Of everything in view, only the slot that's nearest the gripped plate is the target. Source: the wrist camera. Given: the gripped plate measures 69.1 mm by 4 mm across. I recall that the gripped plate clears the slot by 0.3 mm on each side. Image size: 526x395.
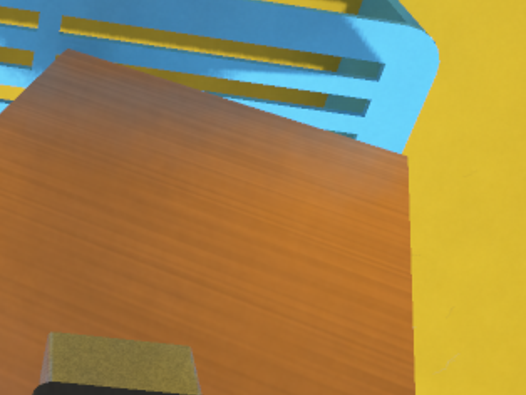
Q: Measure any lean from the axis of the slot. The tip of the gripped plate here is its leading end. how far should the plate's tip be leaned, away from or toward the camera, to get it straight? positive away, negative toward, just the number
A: -11°
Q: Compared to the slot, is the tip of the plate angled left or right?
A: Right.
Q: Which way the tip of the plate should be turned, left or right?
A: It should be turned to the left.
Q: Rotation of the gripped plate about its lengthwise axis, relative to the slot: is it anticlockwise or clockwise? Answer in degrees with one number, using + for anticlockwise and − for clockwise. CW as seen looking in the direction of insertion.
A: 0
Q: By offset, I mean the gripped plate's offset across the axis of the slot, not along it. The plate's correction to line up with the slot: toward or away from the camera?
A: Away
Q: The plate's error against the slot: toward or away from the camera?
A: Toward
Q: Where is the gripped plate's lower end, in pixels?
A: (226, 107)
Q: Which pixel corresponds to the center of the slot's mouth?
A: (214, 86)
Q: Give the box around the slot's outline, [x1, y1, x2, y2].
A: [52, 54, 371, 117]
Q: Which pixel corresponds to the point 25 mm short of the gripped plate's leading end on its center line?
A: (197, 172)
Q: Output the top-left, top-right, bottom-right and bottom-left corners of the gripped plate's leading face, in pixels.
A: (67, 47), (407, 155), (400, 173), (65, 64)
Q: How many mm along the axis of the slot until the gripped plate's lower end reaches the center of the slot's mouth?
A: 13 mm
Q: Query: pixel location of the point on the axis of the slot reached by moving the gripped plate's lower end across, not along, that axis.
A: (224, 120)
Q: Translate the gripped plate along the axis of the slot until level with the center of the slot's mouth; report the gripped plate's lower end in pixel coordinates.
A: (216, 73)
